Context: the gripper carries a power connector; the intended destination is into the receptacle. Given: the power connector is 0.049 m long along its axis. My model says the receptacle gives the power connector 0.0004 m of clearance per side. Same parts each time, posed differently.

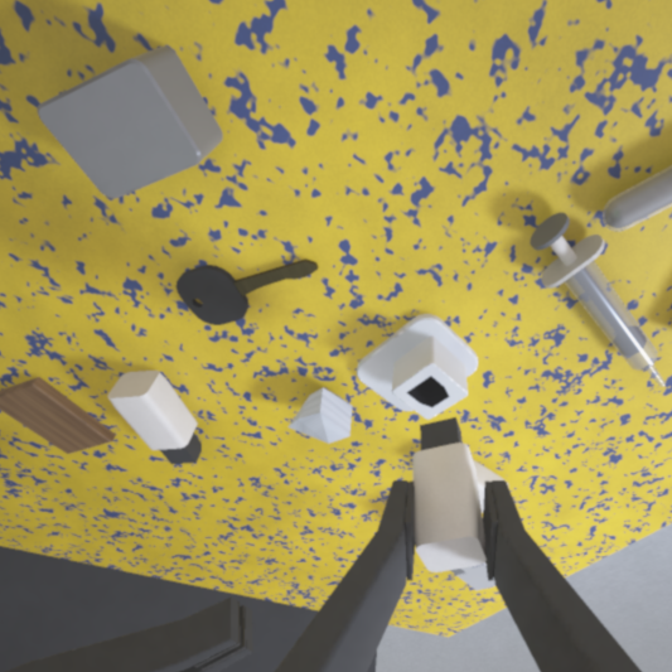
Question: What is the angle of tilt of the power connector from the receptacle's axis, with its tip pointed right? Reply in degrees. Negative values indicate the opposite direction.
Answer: -2

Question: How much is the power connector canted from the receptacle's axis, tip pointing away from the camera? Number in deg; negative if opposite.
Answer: 2

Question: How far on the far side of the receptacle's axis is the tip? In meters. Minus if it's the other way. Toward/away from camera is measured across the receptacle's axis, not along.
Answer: -0.006

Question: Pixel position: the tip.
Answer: [442, 432]

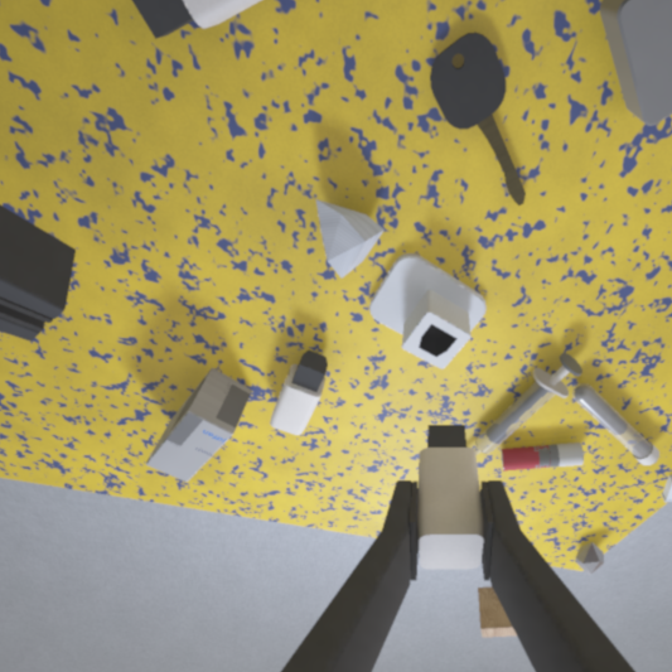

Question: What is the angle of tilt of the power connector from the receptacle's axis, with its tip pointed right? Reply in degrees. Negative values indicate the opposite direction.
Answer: -1

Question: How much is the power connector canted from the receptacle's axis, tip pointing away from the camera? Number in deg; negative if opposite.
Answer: 6

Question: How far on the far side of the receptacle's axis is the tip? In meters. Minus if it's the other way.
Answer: 0.003

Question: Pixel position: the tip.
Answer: [446, 437]

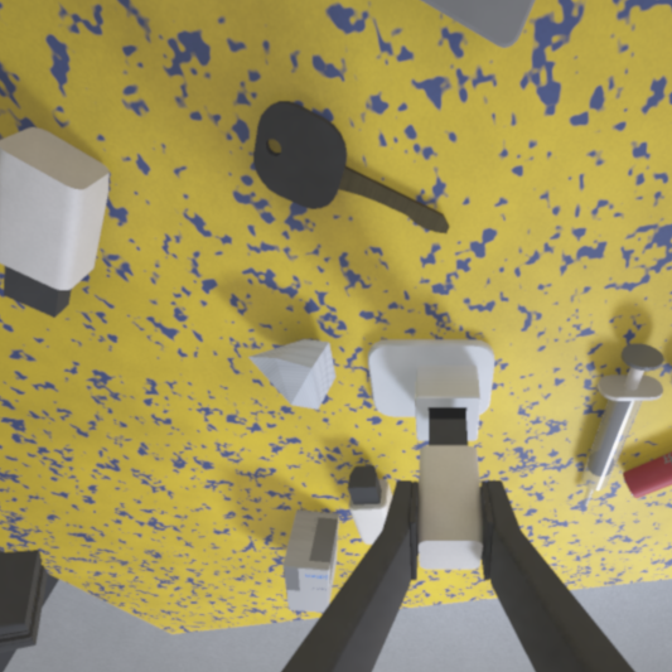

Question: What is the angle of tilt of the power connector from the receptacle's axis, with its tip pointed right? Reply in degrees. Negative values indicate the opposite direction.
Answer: 0

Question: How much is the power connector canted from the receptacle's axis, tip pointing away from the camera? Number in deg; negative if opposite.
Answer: 0

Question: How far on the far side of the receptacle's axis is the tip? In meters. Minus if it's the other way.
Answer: 0.000

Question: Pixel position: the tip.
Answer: [447, 431]

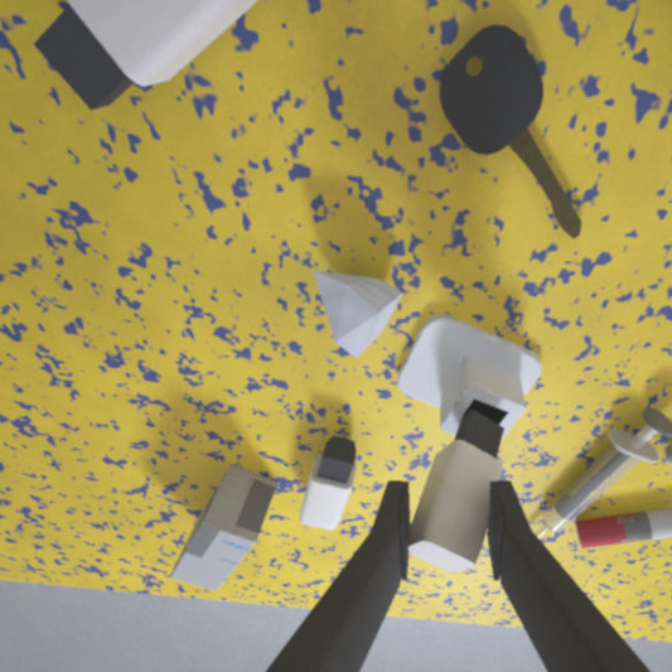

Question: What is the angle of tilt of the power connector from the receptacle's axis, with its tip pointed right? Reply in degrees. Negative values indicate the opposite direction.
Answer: 17

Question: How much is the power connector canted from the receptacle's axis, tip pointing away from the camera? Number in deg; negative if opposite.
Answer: -11

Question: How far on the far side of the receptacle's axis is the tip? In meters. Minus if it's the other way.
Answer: 0.001

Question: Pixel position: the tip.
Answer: [478, 425]
